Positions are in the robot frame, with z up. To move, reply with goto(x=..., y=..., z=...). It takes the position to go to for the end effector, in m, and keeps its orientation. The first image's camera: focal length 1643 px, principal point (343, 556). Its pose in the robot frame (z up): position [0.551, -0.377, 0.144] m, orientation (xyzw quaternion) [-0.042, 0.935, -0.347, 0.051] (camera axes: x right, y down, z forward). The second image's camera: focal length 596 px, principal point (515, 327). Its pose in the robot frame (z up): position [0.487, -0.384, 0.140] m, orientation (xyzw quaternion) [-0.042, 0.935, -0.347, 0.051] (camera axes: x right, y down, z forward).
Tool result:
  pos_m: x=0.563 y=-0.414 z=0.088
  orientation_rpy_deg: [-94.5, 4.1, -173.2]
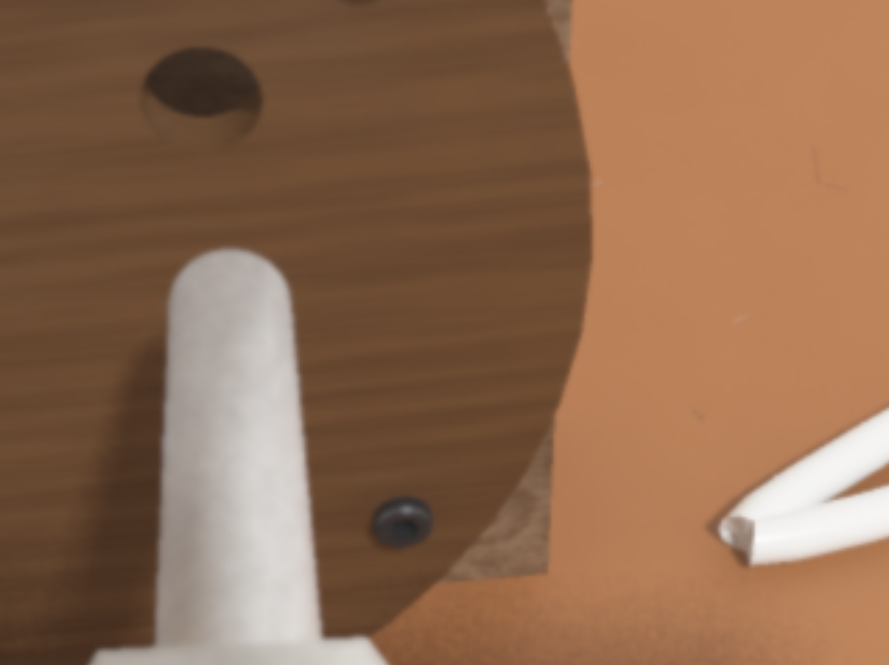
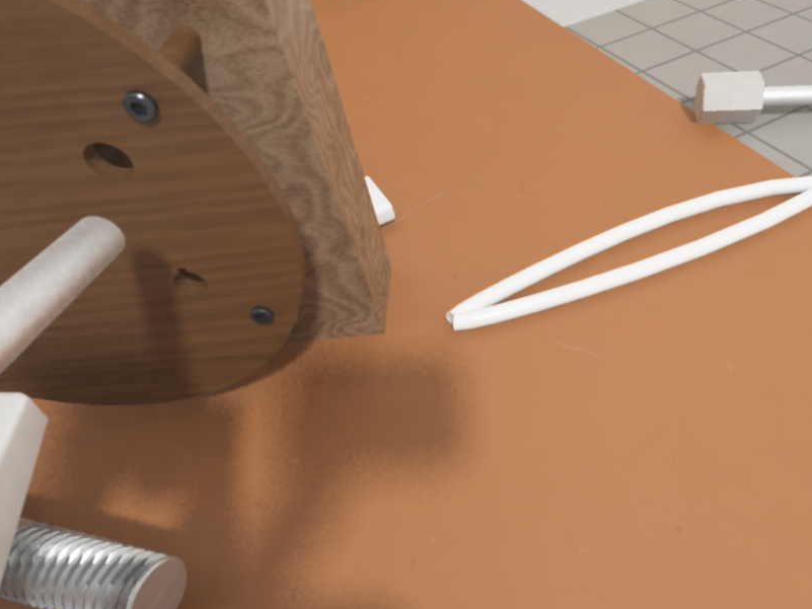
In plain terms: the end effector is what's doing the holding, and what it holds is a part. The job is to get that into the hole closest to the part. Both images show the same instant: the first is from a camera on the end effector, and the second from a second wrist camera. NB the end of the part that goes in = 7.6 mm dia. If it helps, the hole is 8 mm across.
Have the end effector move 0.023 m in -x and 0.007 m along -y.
goto(x=0.540, y=-0.421, z=0.088)
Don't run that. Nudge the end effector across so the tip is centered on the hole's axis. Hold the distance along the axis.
goto(x=0.564, y=-0.414, z=0.094)
